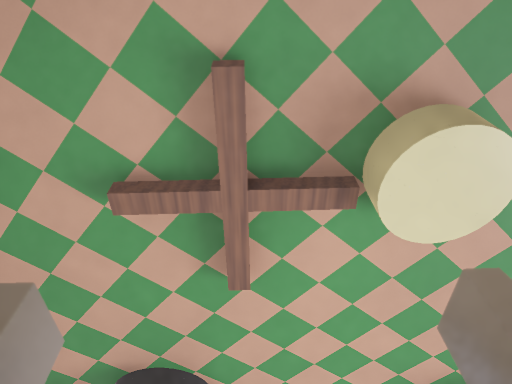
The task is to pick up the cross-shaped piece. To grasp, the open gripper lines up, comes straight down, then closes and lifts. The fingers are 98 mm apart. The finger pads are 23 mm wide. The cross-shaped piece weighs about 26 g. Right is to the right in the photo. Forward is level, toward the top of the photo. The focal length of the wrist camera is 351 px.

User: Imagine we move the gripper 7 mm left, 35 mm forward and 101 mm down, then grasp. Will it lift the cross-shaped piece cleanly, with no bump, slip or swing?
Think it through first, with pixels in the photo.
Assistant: Open fingertips: [116, 62] and [344, 58]
Their height above the table: 9 mm
Way in: clear.
The fingers overlap it by 3 mm from their tips.
Width at the pads: 13 mm
Once gripped, the pads press on it head-on.
Weight: about 26 g
Center of mass: [234, 195], 66 mm horizontally from the middle of where it's gripped
The pads can hold that.
Answer: Yes.

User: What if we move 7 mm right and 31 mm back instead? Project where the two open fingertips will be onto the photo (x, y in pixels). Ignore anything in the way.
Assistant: [108, 380] and [439, 368]

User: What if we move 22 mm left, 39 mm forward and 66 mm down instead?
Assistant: [35, 77] and [324, 71]
